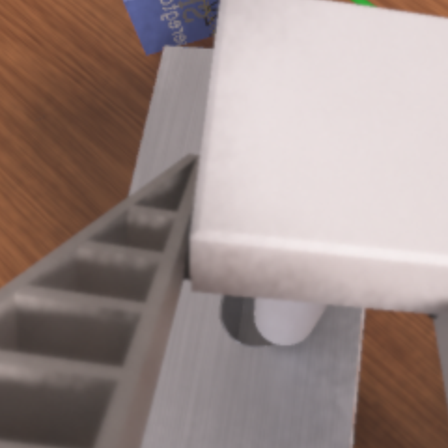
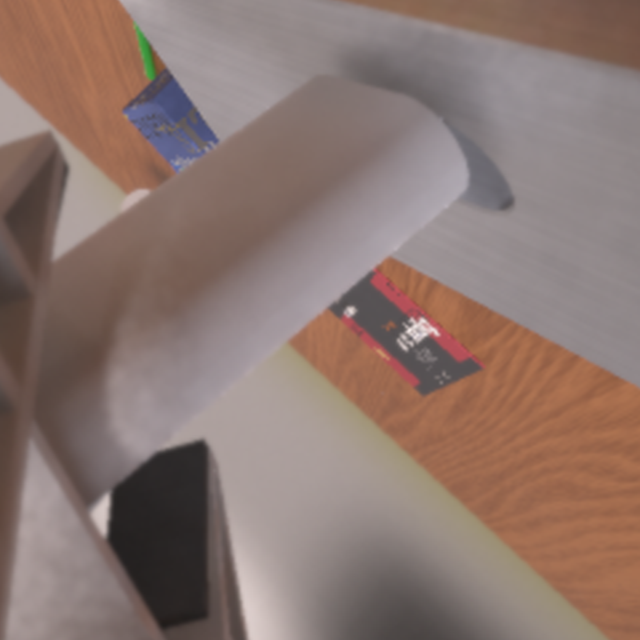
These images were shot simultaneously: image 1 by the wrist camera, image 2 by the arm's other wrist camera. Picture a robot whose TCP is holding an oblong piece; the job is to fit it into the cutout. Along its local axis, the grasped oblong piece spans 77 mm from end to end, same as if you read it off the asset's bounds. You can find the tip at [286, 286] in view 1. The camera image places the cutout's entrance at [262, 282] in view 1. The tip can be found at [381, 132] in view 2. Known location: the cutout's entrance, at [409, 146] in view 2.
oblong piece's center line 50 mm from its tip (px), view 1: [321, 199]
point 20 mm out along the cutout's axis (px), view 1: [251, 251]
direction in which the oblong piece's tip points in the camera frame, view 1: [-0.16, 0.37, 0.92]
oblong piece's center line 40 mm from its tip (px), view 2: [120, 333]
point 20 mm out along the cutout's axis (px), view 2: [308, 259]
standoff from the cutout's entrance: 3 mm
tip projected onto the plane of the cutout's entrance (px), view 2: [398, 114]
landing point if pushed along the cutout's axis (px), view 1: [288, 291]

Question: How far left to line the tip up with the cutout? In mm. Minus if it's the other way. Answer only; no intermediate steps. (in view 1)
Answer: 5

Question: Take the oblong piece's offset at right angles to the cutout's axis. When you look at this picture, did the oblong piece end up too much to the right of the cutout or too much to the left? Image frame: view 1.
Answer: right

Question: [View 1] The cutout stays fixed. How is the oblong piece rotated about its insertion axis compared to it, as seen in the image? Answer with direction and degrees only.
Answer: counterclockwise 4 degrees

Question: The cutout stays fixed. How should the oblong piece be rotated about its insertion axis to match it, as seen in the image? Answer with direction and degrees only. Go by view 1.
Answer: clockwise 4 degrees

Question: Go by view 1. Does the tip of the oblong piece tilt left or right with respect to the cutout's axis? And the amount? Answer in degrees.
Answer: left, 11°

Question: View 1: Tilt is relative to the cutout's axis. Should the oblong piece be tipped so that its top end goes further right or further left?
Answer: left

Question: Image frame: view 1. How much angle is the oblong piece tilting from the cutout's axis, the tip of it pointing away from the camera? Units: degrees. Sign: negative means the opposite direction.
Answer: 5

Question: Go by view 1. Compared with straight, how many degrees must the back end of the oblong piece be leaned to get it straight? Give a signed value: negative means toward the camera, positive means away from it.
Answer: +5°

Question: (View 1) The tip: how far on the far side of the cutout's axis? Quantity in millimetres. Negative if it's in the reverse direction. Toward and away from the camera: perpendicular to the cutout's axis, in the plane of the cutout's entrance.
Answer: -4

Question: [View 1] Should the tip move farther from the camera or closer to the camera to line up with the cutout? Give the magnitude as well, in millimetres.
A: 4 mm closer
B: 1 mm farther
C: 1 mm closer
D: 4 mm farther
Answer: D

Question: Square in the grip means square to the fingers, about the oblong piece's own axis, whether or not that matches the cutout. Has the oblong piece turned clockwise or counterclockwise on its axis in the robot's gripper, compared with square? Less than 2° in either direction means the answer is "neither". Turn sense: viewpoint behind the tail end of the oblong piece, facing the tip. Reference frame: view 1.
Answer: counterclockwise
